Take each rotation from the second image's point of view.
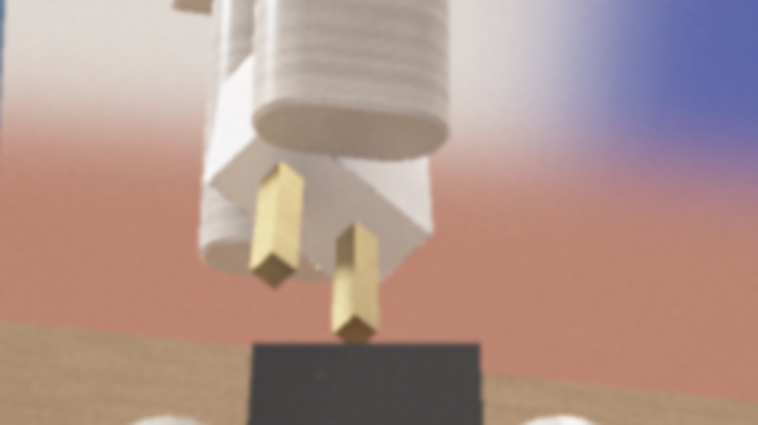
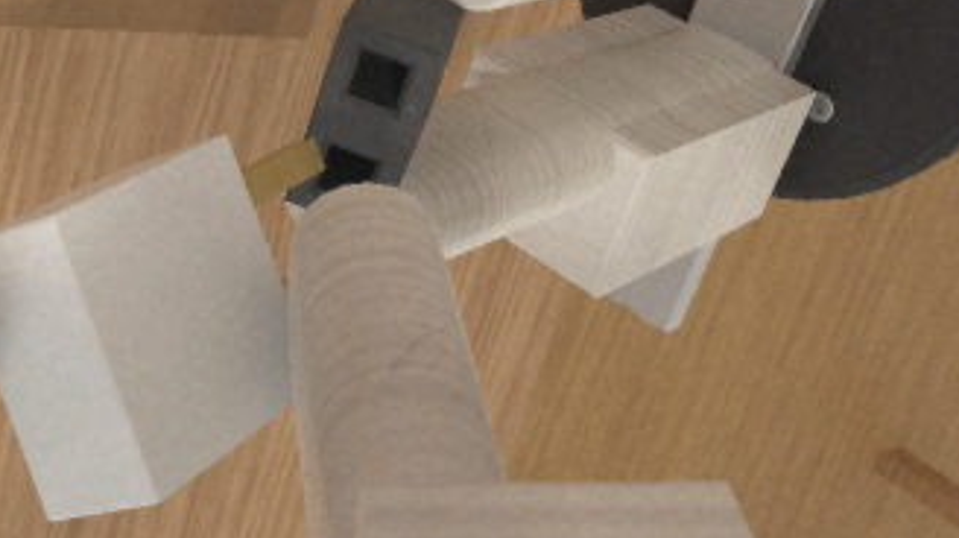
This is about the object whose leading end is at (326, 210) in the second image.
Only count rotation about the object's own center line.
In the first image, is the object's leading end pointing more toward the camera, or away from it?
Toward

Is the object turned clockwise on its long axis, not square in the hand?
No
